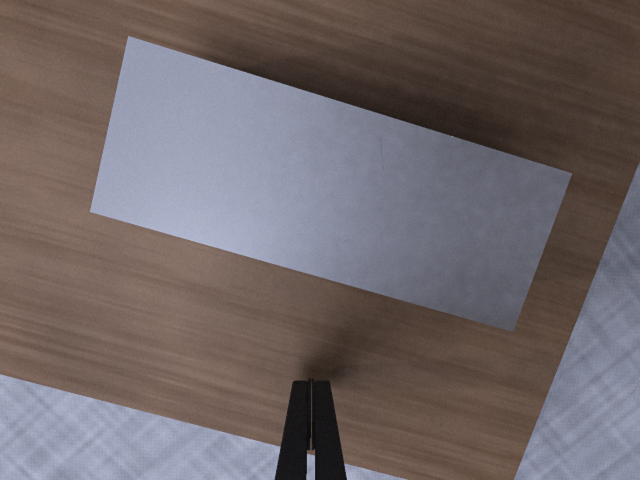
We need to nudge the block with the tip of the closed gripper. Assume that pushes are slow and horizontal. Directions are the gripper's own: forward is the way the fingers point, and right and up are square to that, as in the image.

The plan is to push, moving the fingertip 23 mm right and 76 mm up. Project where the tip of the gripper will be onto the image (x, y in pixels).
(376, 194)

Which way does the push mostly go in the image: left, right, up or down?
up

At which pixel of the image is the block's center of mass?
(328, 189)

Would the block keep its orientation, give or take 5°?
No.
